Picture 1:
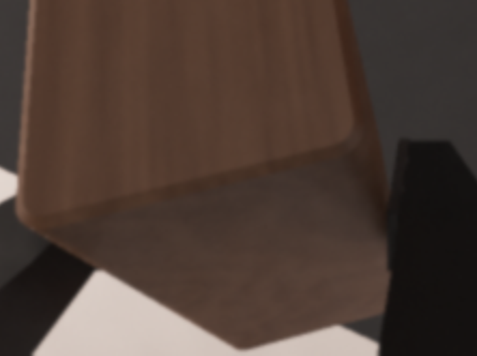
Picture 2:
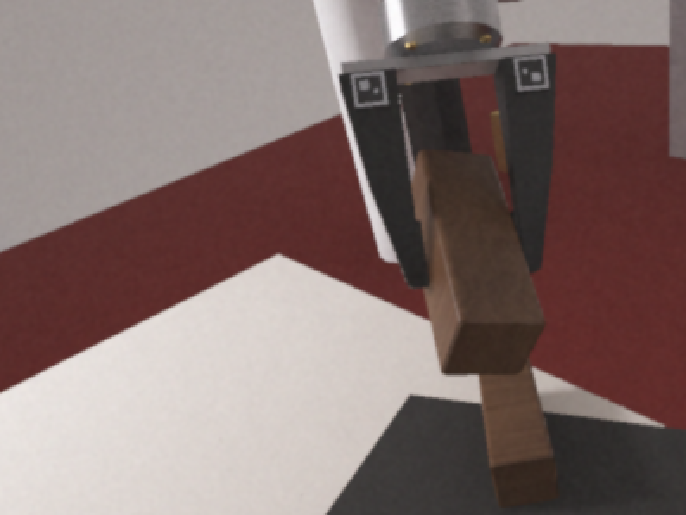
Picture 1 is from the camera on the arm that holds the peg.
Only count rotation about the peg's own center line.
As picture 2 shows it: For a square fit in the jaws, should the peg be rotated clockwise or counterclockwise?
Counterclockwise
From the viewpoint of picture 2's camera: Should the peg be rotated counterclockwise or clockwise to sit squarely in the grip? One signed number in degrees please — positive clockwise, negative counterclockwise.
-14
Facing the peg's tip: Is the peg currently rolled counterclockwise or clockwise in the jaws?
Clockwise
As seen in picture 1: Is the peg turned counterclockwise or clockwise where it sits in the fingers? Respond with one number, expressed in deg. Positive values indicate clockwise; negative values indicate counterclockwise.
-14
